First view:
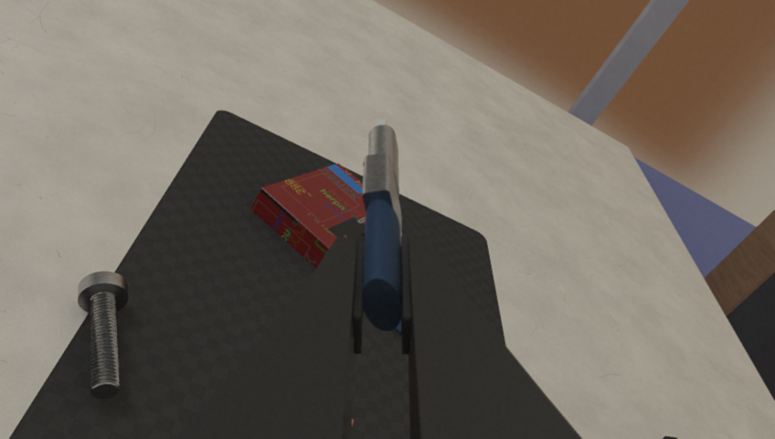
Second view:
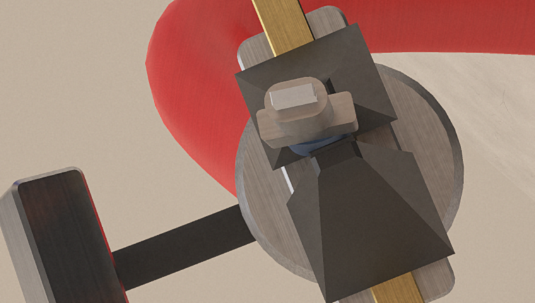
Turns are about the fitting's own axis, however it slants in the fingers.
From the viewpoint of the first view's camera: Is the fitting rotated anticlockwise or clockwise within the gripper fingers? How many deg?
11° anticlockwise
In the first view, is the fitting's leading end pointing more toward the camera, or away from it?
away
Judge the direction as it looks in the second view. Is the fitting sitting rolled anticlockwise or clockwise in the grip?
clockwise
